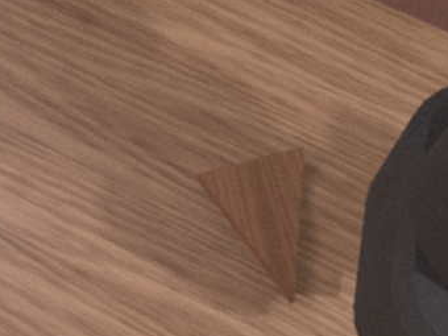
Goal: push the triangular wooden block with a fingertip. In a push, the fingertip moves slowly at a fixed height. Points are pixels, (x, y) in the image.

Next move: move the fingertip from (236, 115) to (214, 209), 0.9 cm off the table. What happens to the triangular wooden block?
It slides, and turns counterclockwise by about 40° (seen from above).
